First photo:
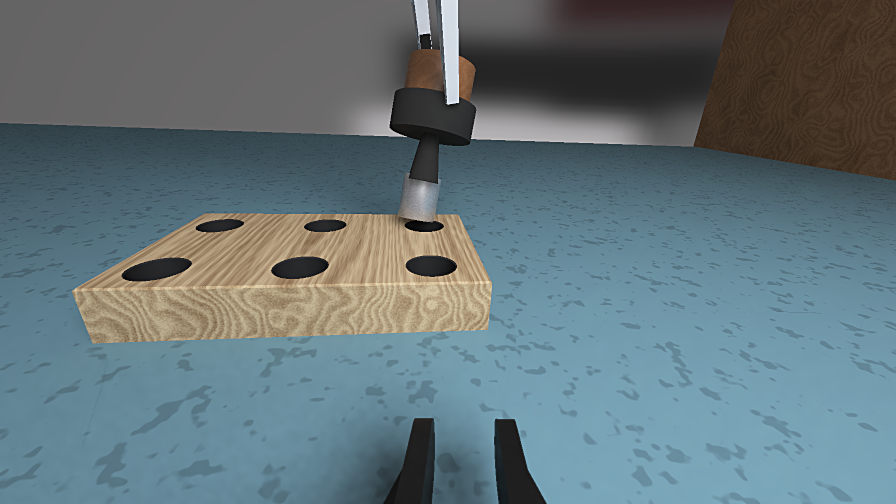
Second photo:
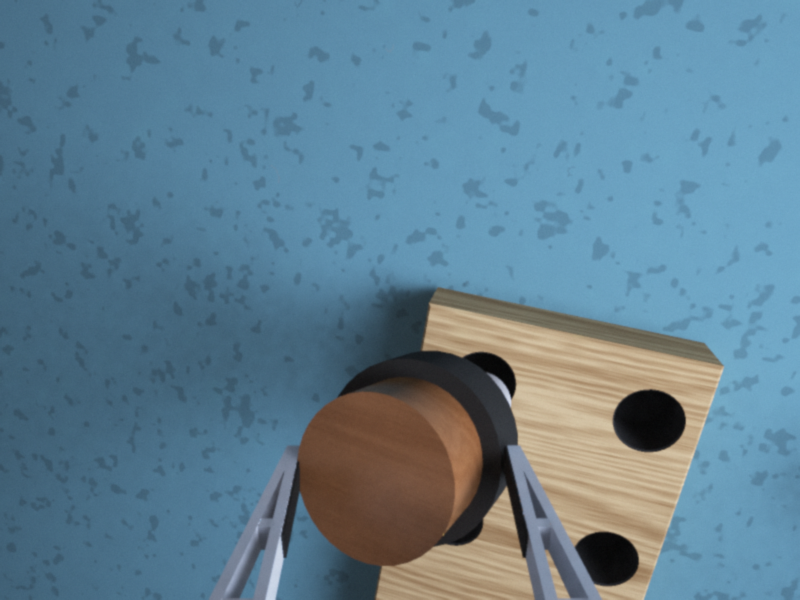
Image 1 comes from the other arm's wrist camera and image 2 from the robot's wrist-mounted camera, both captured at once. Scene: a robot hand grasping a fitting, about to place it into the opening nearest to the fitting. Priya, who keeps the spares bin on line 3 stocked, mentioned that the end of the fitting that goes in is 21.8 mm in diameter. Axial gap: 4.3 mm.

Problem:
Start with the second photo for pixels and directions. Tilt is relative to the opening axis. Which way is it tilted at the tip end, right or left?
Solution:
right

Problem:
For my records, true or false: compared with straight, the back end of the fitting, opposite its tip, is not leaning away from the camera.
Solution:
True

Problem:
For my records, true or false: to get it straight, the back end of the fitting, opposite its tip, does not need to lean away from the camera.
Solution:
False

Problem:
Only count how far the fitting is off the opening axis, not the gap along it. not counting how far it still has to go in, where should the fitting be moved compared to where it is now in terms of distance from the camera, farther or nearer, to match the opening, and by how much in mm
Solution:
nearer, 5.3 mm
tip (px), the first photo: (415, 219)
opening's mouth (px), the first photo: (424, 225)
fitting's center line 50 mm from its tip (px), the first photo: (430, 134)
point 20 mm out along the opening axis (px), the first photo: (424, 193)
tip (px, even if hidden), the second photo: (481, 401)
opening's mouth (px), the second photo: (482, 383)
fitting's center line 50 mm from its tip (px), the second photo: (432, 436)
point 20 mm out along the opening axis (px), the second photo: (478, 407)
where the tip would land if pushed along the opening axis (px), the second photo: (481, 396)
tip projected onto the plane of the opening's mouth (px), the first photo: (415, 226)

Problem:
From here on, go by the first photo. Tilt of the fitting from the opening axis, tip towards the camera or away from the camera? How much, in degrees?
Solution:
towards, 15°

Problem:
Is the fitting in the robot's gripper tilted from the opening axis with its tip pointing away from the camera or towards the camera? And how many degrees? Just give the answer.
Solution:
towards, 15°
